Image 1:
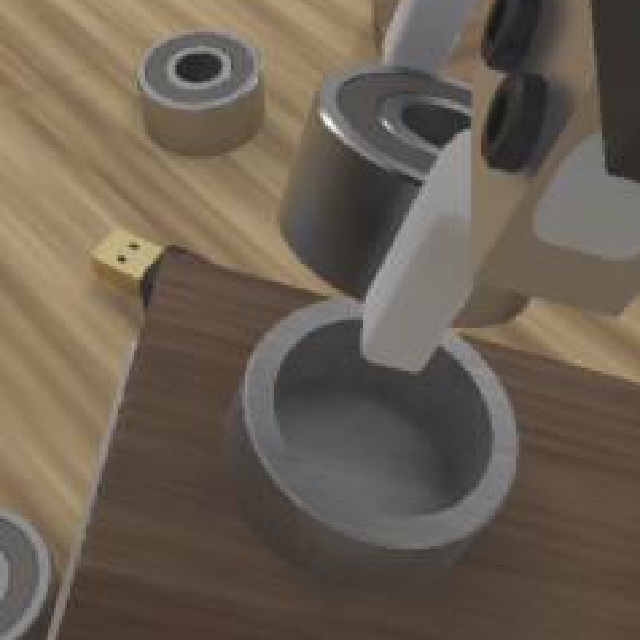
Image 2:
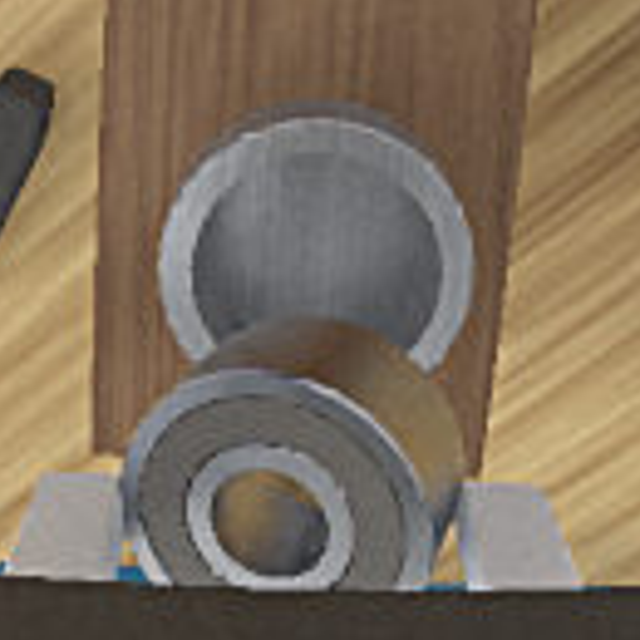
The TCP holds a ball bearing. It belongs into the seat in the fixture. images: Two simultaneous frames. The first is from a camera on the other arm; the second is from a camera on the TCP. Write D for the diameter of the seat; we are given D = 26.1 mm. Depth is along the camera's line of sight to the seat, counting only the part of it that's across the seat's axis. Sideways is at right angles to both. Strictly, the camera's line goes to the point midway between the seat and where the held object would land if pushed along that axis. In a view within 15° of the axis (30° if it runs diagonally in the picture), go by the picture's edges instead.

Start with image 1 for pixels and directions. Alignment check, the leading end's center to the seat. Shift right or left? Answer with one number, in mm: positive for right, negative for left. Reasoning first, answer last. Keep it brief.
Leading end at [405, 246], seat at [385, 412]
Gap along the axis ≈ 27.3 mm
Pushed straight in, it lands at [325, 397]
Its miss has a component of 59.5 px left
Scale that way ≈ 8.91 px/mm
Offset = 59.5 / 8.91 = 6.7 mm
Answer: 6.7

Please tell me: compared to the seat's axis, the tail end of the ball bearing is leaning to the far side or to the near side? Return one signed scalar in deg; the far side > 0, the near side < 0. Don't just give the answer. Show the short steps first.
Leading end at [405, 246]
10 mm back along its center line: [441, 155]
If it were straight, that would be at [442, 176]
The difference has a component of 21.9 px to the far side
At about 7.49 px/mm, that's 21.9 / 7.49 = 2.9 mm
Its tail end leans asin(2.9 / 10) = 17° that way, so its leading end points to the near side
Answer: 17
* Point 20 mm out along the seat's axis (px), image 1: [448, 309]
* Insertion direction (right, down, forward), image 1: [-0.25, 0.59, 0.77]
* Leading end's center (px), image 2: [317, 456]
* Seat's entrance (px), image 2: [317, 276]
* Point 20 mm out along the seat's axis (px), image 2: [321, 347]
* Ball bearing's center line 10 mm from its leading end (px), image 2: [279, 509]
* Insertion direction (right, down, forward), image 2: [0.00, -0.22, 0.98]
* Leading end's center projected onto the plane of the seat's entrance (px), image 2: [312, 339]

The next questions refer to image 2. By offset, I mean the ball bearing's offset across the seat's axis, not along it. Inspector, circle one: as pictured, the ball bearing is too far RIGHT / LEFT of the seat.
Left

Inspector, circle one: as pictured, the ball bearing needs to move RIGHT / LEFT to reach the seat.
Right
